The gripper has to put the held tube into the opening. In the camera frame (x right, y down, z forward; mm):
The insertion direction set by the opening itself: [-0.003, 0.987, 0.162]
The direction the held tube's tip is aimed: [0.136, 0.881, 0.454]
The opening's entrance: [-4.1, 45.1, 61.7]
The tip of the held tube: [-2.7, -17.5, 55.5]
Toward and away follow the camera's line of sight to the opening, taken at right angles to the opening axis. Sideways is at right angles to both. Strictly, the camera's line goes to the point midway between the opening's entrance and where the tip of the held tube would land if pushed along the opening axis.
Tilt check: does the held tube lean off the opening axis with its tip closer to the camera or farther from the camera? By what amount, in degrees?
17° farther

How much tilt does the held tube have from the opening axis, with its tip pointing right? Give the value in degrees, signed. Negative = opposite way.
9

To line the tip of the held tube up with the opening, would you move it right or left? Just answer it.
Left

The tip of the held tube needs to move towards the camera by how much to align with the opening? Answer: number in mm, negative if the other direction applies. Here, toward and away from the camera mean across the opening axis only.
4.0
